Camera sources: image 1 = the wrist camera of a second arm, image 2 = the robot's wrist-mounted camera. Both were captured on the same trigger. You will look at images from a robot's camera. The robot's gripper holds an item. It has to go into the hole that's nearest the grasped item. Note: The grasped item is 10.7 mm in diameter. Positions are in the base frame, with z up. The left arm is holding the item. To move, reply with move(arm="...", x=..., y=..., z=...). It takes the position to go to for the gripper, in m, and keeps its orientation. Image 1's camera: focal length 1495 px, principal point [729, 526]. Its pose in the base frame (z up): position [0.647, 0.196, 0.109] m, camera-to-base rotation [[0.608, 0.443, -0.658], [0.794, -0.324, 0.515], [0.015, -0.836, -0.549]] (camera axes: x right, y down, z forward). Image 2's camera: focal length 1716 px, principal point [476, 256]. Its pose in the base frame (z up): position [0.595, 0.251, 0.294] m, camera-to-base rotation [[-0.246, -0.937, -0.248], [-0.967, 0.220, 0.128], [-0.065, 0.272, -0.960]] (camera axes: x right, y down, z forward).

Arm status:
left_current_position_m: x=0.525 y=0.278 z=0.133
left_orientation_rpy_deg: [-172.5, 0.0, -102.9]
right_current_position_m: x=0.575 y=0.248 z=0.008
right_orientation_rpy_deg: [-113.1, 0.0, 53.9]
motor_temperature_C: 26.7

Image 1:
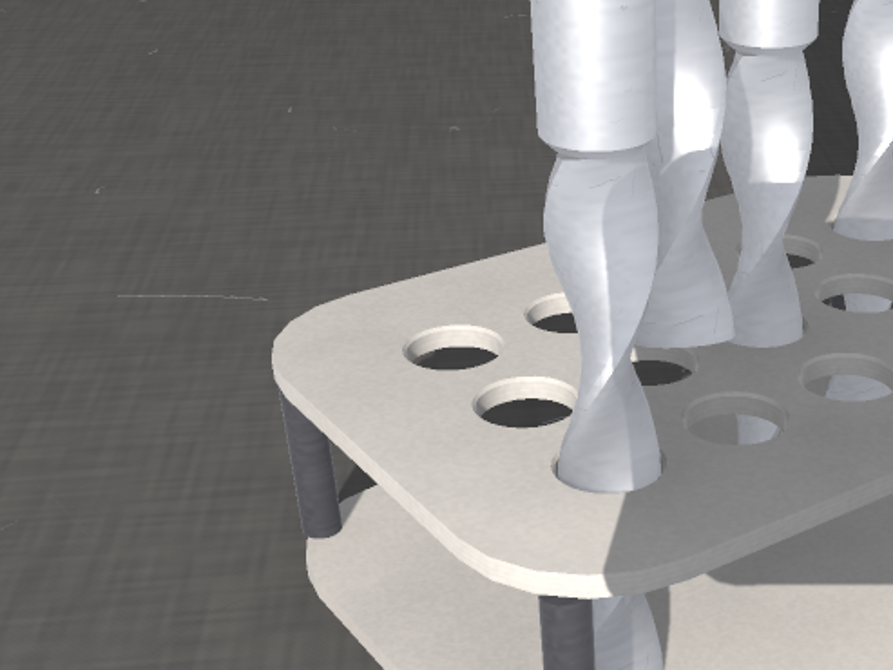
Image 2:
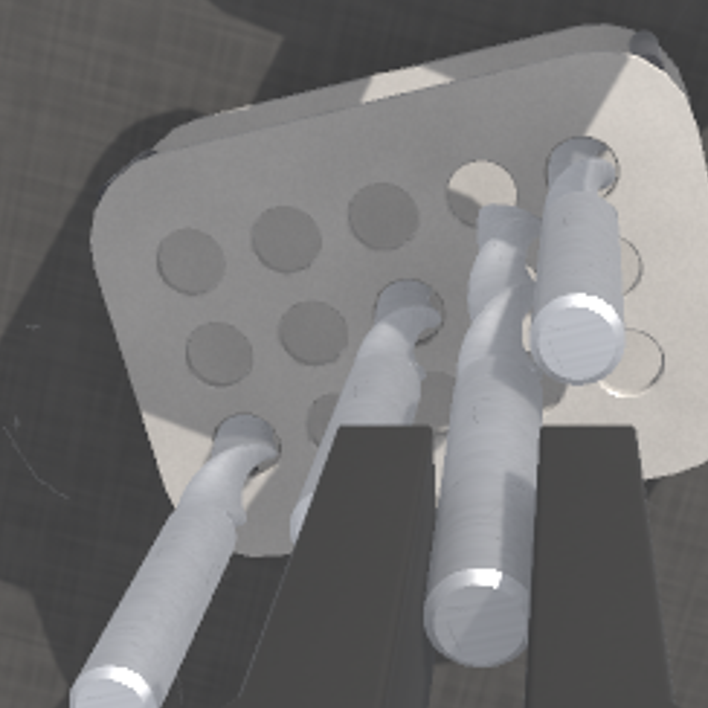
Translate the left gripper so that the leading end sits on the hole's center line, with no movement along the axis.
move(arm="left", x=0.528, y=0.283, z=0.133)
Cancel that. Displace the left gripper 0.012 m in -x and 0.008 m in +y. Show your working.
Now at x=0.525 y=0.278 z=0.133
Move by x=-0.012 y=0.008 z=0.000
x: 0.525 - 0.012 = 0.513
y: 0.278 + 0.008 = 0.286
z: 0.133 + 0.000 = 0.133
=> move(arm="left", x=0.513, y=0.286, z=0.133)
